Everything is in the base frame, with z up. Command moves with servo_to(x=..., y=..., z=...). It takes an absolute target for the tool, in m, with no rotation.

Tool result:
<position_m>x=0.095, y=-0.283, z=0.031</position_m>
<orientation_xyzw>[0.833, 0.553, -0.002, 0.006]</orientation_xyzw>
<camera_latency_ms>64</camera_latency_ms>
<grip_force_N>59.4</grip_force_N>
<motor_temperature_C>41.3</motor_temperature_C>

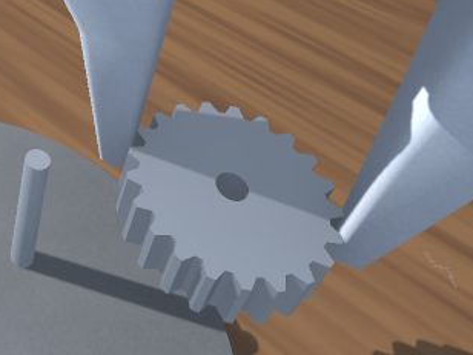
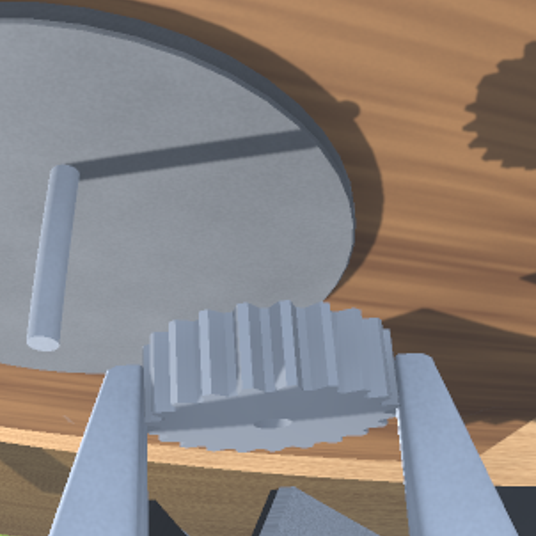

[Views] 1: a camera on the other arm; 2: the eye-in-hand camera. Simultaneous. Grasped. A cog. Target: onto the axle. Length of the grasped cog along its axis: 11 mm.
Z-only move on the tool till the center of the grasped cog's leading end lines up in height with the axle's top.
servo_to(x=0.095, y=-0.283, z=0.029)
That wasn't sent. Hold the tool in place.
servo_to(x=0.095, y=-0.283, z=0.031)
